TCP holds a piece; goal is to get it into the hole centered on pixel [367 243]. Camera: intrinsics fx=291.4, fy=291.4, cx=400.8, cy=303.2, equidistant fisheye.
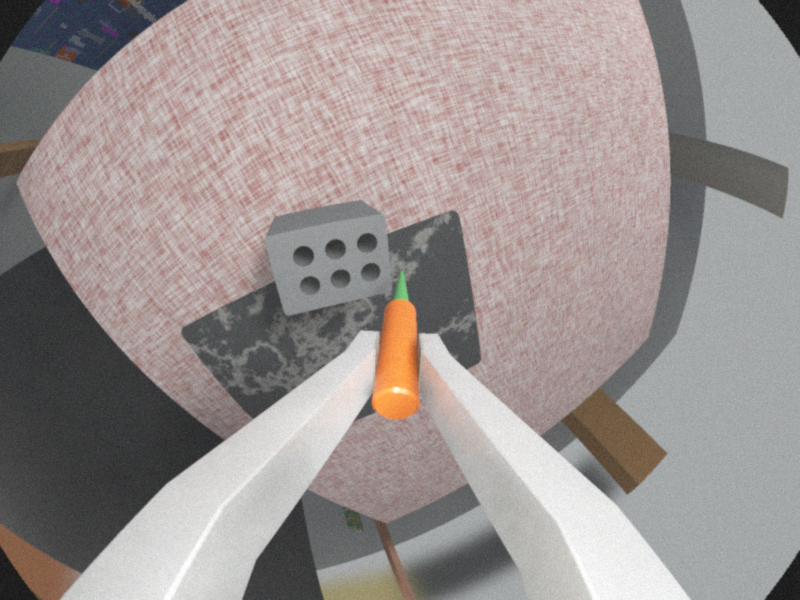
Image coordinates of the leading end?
(401, 271)

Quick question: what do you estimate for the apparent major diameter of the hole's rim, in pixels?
21

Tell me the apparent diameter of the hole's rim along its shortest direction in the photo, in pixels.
19

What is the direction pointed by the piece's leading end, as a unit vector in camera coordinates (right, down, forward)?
[0.02, -0.47, 0.88]

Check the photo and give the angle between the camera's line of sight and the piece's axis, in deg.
22

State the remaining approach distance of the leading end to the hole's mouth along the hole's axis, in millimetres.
11.6 mm

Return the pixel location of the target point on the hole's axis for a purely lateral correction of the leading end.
(371, 248)

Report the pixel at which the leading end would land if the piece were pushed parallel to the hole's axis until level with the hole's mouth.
(396, 265)

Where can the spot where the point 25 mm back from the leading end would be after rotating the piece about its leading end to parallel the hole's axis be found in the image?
(416, 288)

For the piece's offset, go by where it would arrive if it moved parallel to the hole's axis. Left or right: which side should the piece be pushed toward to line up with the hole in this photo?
left

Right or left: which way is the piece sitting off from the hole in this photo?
right

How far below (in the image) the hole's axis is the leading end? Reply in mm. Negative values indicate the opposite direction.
+17.6

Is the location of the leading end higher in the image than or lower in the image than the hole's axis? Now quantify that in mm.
17.6 mm lower

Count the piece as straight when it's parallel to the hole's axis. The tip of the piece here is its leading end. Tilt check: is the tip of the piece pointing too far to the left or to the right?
right
